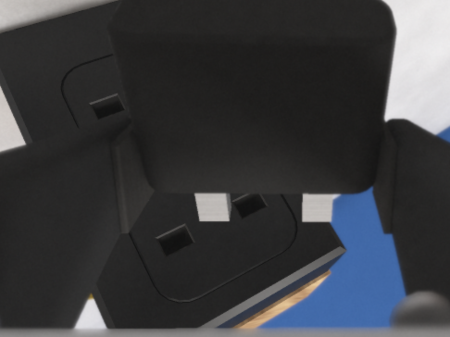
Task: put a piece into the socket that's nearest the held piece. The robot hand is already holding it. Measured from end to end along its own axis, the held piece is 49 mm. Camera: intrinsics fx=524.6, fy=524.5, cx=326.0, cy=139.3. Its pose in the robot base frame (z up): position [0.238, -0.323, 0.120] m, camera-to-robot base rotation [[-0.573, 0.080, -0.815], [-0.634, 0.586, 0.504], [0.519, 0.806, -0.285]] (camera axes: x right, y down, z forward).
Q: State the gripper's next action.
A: Tilt the piece's rear end 13° right and 20° toward the camera, pivoting on its tip. Roll it 33° counterclockwise, as seen from its rear end. Shift the piece 12.0 mm left and 5.9 mm away from the camera. Then guide it straight in.
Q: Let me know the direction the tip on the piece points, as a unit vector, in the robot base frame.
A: [-0.46, 0.80, 0.40]
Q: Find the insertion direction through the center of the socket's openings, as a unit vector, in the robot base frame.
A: [-0.54, 0.84, 0.00]
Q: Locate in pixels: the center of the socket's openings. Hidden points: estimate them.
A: [213, 221]
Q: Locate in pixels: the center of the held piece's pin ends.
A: [266, 215]
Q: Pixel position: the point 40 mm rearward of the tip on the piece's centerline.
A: [258, 61]
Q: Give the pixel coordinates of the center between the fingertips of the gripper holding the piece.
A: [263, 154]
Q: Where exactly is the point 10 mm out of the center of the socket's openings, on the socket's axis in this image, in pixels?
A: [215, 208]
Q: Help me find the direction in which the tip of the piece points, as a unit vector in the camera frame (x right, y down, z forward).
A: [-0.04, 0.75, 0.66]
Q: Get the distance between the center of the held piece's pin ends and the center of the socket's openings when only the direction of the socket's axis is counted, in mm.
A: 29.2 mm
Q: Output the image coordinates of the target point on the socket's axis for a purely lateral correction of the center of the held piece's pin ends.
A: [218, 179]
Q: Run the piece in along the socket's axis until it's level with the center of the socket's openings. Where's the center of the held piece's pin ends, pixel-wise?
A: [253, 251]
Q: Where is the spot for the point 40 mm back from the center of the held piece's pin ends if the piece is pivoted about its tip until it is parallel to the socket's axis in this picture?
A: [298, 131]
